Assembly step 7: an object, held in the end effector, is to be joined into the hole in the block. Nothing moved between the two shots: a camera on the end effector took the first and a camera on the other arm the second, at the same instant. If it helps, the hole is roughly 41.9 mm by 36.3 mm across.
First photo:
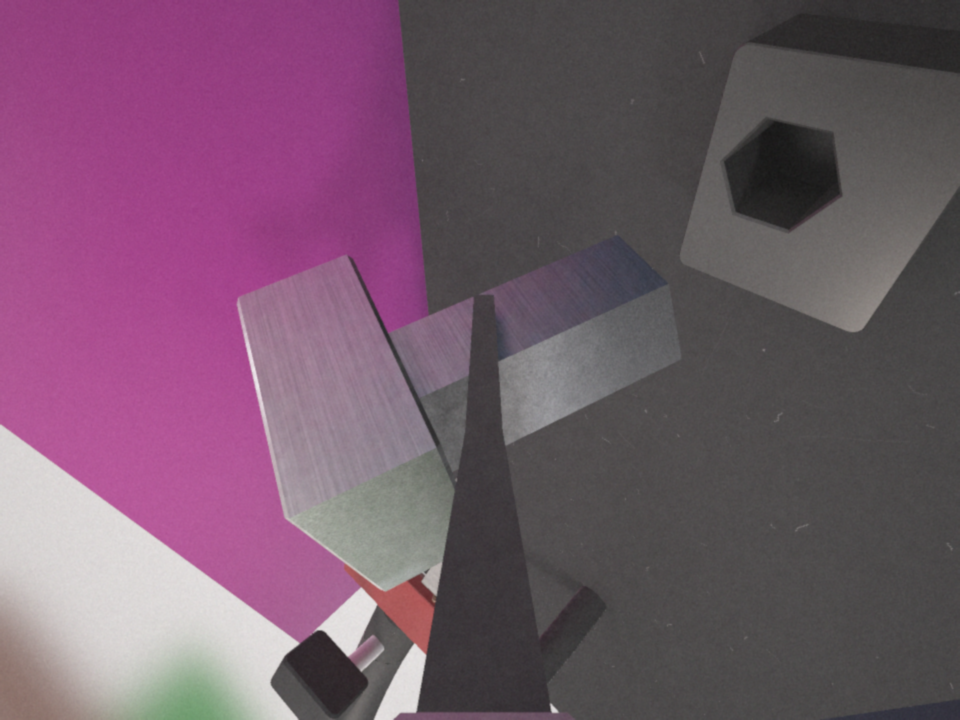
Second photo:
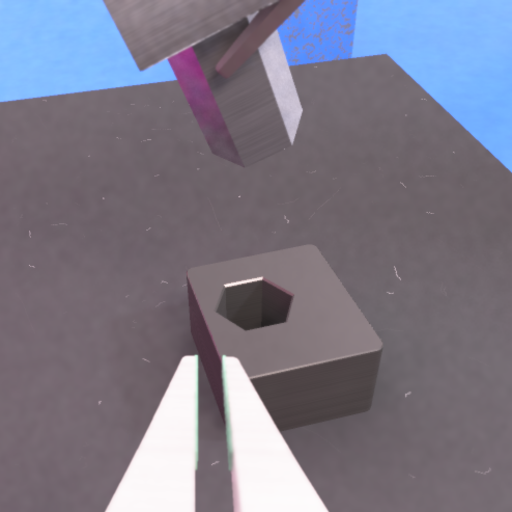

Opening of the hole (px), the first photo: [777, 177]
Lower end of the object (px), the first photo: [632, 306]
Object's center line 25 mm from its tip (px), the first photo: [553, 342]
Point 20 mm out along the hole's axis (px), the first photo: [753, 199]
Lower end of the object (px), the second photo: [256, 132]
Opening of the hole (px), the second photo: [254, 302]
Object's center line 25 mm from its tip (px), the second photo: [238, 84]
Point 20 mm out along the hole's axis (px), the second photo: [254, 272]
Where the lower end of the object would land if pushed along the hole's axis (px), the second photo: [254, 302]
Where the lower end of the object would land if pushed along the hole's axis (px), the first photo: [777, 177]
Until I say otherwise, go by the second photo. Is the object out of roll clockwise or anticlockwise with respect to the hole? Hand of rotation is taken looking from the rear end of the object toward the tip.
Clockwise
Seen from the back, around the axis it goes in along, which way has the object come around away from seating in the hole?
Clockwise
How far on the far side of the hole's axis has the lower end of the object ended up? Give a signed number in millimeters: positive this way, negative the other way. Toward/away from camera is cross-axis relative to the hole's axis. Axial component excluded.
0
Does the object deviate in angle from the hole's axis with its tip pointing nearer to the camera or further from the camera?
Further
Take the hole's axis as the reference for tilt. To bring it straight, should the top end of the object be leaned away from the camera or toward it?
Lean it 13 degrees away from the camera.
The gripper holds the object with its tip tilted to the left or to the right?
The tip is tilted to the right.
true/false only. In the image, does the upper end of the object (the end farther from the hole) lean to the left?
true
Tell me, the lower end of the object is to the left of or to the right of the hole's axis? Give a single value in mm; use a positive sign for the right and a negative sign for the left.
0
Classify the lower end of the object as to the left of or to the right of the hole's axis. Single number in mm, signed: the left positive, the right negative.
0
